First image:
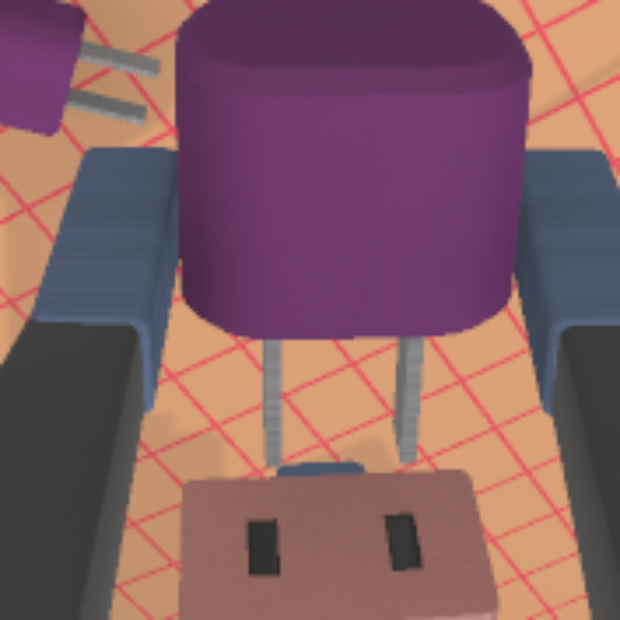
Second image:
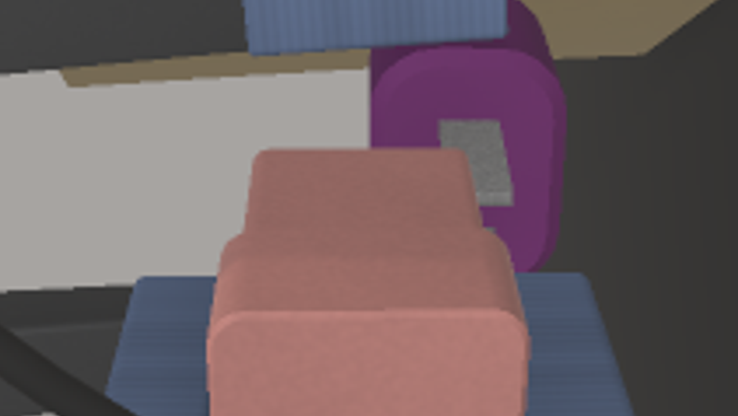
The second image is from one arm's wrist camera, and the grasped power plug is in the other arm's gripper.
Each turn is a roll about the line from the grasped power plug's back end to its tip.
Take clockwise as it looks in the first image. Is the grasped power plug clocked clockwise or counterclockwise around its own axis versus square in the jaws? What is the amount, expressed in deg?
counterclockwise, 4 deg
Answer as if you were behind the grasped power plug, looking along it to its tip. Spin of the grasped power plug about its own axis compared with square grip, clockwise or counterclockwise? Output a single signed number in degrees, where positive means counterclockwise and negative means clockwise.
4
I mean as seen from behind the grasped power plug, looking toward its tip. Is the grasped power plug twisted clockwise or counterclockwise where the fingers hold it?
counterclockwise
